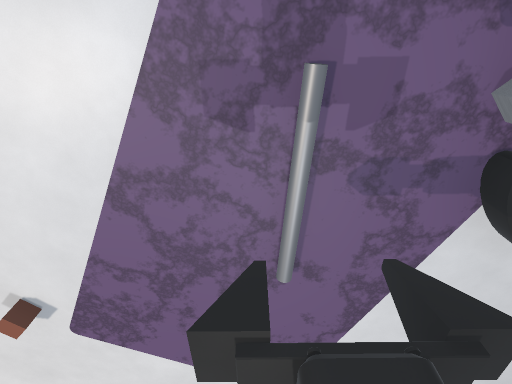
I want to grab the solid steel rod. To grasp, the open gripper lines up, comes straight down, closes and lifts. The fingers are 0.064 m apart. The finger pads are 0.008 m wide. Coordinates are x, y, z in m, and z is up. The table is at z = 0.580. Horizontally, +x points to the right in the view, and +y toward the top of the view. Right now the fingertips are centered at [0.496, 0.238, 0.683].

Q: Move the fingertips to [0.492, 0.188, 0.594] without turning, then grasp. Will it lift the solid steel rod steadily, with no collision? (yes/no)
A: no

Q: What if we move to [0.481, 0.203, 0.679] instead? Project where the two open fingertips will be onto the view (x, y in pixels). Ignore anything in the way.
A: [241, 302] and [343, 301]

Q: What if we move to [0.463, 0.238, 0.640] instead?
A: [216, 220] and [309, 219]

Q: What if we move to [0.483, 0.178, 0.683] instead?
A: [243, 333] and [341, 332]
